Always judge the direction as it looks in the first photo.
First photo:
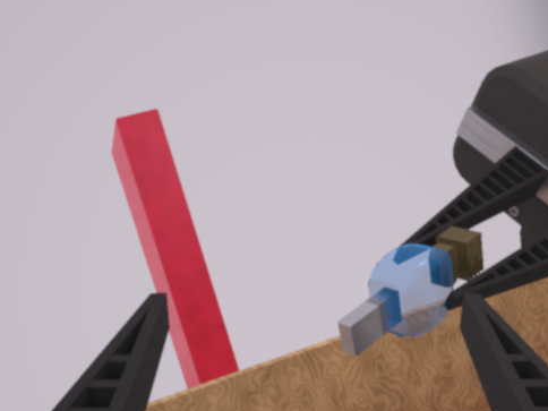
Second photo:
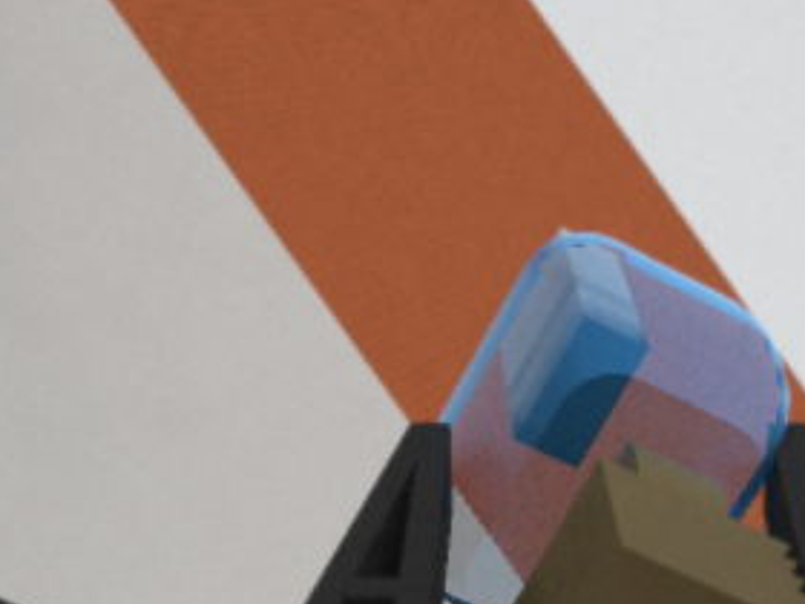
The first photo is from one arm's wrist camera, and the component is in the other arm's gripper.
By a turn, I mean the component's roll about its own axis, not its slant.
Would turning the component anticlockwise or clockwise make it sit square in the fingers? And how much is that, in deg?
Clockwise, 29 degrees

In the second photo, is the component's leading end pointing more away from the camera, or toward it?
Away

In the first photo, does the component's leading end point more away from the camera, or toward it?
Toward

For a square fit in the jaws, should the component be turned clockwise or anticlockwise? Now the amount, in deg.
Clockwise, 29 degrees
